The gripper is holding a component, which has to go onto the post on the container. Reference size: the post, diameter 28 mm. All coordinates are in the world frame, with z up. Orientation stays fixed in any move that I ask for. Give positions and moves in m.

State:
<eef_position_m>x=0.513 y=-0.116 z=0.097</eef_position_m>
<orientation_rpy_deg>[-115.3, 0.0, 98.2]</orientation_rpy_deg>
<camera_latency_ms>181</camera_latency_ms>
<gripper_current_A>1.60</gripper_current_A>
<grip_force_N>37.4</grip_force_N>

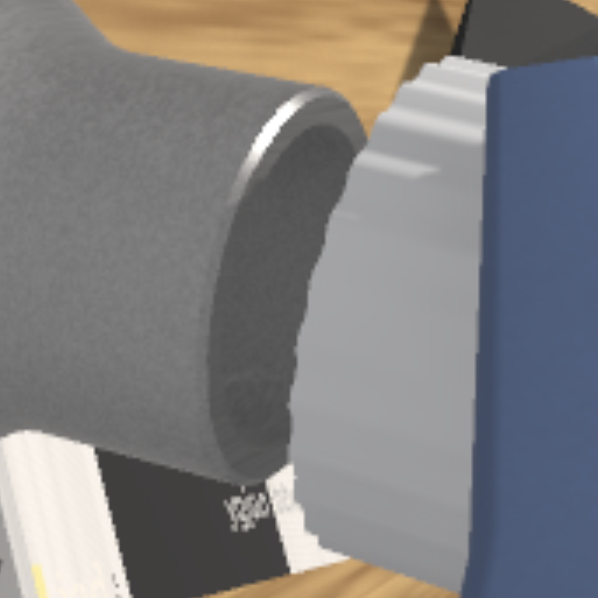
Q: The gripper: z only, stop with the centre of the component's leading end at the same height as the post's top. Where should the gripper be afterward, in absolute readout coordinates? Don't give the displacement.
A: x=0.513 y=-0.116 z=0.089
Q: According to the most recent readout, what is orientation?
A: [-115.3, 0.0, 98.2]
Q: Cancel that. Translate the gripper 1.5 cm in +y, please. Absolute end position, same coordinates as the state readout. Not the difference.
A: x=0.513 y=-0.101 z=0.097
